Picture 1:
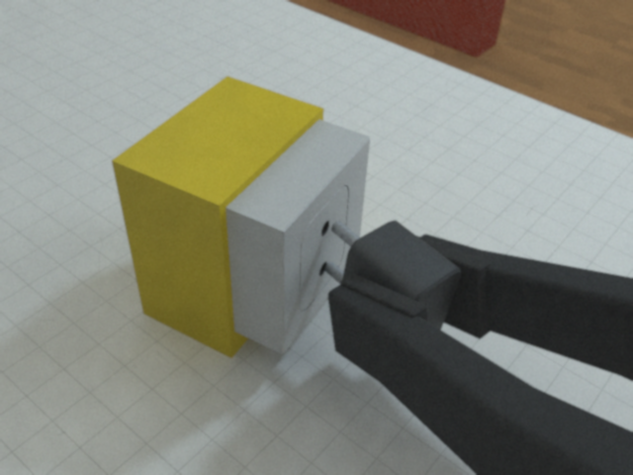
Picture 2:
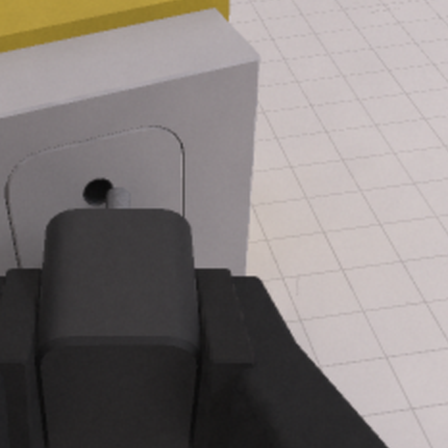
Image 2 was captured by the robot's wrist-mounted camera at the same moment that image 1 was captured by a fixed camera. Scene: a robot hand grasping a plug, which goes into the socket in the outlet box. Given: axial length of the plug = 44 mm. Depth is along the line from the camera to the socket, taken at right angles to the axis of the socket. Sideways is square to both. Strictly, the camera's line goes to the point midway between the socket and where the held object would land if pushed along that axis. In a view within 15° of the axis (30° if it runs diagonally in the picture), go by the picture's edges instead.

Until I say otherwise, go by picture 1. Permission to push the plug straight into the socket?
No. Tilt the plug's rear end 15° up in the image and 11° away from the camera, pivoting on its leading end. Twist it 3° counterclockwise, as seen from its rear end. Move the plug 1.9 mm down in the image and 2.0 mm toward the camera. Then guide it straight in.
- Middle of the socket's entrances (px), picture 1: [324, 249]
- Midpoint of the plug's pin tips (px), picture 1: [331, 246]
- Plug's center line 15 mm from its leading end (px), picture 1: [362, 271]
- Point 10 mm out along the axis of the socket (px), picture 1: [350, 260]
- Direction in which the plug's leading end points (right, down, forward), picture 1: [-0.66, -0.56, 0.49]
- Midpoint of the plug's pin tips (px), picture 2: [118, 236]
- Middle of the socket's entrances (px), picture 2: [102, 234]
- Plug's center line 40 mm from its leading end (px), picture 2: [118, 411]
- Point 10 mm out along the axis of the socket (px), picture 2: [119, 267]
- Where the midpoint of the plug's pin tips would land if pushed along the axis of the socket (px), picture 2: [116, 231]
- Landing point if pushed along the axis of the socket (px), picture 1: [328, 244]

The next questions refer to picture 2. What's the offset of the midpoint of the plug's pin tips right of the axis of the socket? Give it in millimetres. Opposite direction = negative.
+2.6

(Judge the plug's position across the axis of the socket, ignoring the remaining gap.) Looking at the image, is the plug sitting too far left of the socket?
No
